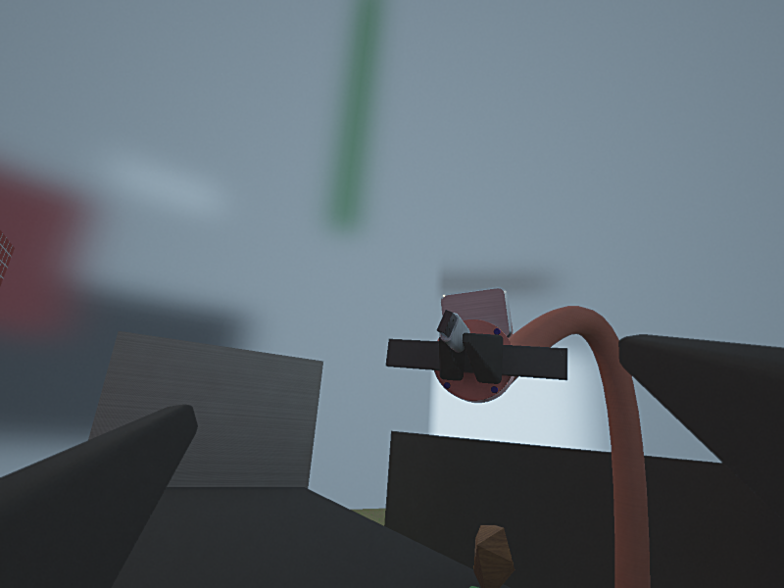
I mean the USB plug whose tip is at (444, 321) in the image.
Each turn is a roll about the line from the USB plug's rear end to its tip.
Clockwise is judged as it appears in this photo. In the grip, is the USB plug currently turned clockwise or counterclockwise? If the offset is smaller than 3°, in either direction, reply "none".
Clockwise
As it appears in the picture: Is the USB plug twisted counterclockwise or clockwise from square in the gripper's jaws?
Clockwise
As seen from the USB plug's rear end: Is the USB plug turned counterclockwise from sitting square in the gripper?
Yes
